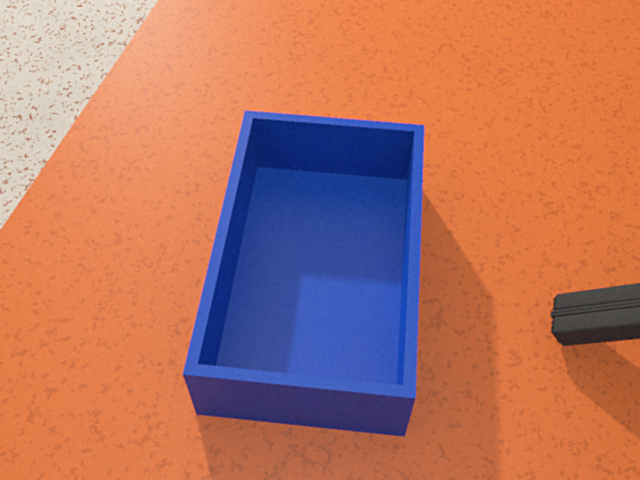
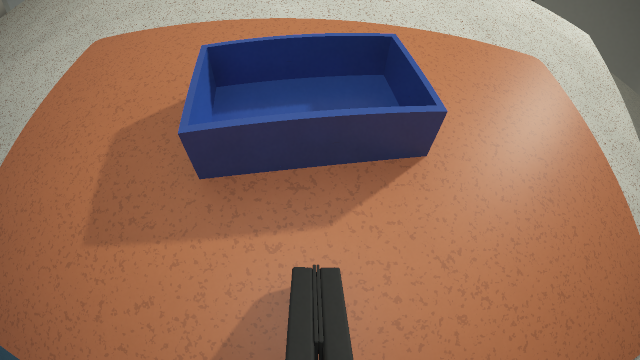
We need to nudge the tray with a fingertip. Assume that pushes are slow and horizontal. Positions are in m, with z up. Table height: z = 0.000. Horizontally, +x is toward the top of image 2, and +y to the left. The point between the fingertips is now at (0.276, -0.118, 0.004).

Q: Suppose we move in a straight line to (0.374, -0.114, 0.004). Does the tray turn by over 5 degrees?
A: No

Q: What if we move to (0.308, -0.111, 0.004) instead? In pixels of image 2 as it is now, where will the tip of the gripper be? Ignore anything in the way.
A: (300, 202)

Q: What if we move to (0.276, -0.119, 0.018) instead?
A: (320, 263)
